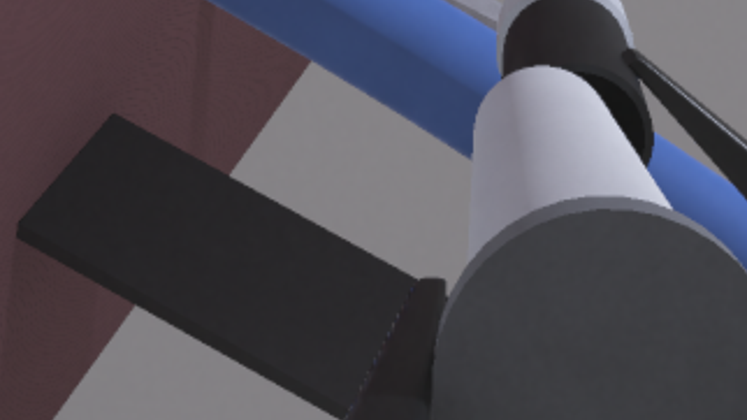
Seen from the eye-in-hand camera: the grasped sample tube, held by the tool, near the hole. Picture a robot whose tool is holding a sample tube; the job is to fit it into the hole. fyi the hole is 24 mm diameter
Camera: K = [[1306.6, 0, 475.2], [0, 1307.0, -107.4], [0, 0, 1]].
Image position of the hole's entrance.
(576, 138)
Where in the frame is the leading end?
(542, 134)
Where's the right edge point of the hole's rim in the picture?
(644, 132)
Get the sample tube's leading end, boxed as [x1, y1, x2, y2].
[480, 72, 603, 195]
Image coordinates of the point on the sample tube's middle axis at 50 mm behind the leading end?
(558, 196)
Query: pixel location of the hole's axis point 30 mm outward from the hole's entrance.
(584, 204)
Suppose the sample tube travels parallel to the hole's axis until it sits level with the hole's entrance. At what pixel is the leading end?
(541, 124)
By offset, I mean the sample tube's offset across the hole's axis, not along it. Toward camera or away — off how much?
3.0 mm toward the camera.
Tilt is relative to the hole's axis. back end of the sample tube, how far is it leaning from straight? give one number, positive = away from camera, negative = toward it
-9.3°
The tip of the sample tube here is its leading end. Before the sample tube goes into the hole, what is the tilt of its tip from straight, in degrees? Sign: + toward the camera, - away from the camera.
-9.3°
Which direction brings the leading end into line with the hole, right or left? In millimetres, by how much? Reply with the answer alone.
right, 5.8 mm
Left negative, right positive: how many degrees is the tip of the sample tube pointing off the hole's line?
-2.4°
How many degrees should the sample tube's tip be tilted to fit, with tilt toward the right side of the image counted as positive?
2.4°
